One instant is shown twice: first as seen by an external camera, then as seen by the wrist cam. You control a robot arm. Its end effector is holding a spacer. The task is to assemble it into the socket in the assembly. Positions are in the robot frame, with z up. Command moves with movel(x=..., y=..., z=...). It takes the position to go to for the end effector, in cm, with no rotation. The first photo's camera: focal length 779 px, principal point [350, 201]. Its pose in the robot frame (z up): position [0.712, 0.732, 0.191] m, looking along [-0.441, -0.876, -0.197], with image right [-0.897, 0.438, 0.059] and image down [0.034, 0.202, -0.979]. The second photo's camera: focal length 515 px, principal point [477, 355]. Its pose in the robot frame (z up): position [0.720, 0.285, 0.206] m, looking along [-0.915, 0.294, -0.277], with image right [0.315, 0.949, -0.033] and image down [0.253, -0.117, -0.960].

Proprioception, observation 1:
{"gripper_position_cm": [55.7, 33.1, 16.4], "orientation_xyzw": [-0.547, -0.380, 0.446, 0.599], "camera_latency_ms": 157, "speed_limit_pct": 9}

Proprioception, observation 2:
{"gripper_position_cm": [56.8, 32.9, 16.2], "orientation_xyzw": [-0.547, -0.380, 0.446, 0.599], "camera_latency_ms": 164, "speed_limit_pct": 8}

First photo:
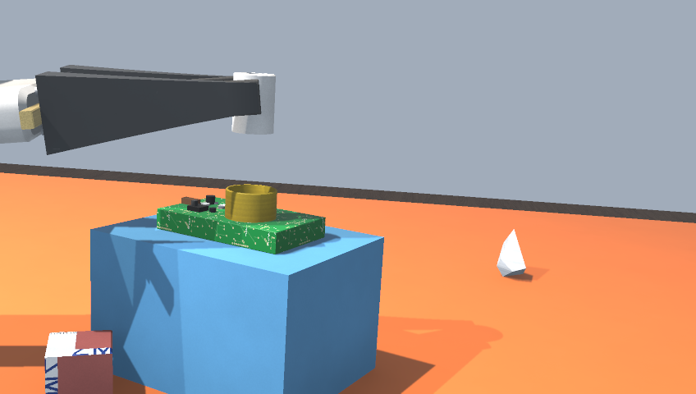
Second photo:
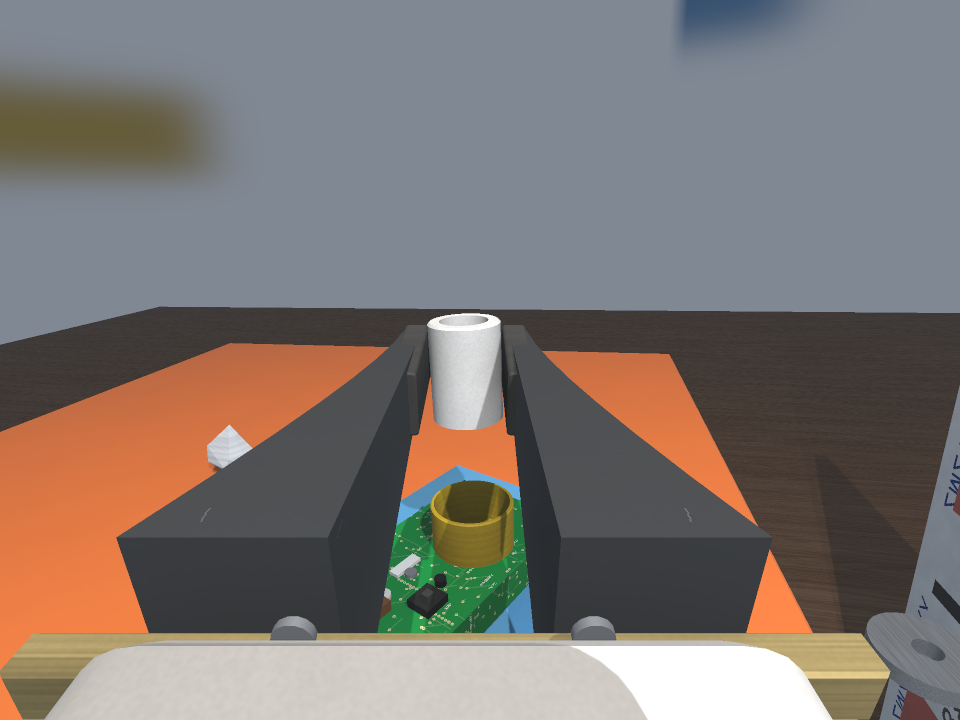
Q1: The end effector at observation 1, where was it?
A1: [55.7, 33.1, 16.4]
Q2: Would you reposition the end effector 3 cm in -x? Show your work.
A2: Now at [56.8, 32.9, 16.2]
Move by [-3.0, 0.0, 0.0]
x: 56.8 - 3.0 = 53.8
y: 32.9 + 0.0 = 32.9
z: 16.2 + 0.0 = 16.2
Answer: movel(x=53.8, y=32.9, z=16.2)
